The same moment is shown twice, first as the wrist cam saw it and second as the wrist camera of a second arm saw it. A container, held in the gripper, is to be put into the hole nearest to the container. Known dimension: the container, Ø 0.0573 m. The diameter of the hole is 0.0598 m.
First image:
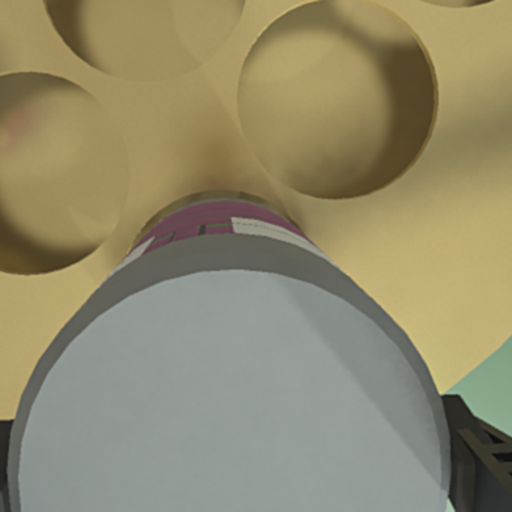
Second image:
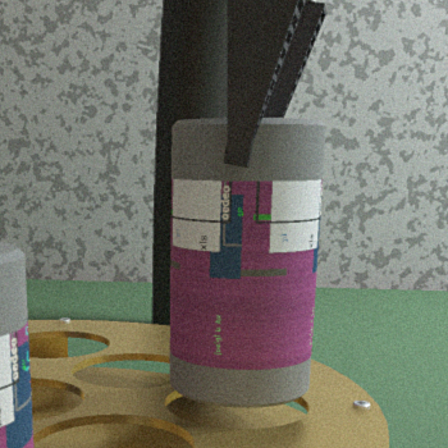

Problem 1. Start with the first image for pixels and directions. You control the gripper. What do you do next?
It's lined up and straight, so guide it straight in.
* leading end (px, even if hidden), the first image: [224, 296]
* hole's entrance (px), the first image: [221, 289]
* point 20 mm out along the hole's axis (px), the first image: [221, 305]
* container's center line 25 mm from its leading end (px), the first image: [225, 318]
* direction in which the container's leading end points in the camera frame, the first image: [-0.04, -0.06, 1.00]
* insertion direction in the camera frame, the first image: [-0.04, -0.06, 1.00]
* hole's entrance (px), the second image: [236, 403]
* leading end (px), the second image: [238, 386]
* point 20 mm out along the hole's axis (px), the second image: [238, 356]
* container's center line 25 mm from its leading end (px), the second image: [240, 327]
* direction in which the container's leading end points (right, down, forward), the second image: [0.00, 0.96, 0.28]
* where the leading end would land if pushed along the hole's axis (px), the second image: [238, 402]
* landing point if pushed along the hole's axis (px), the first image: [223, 291]
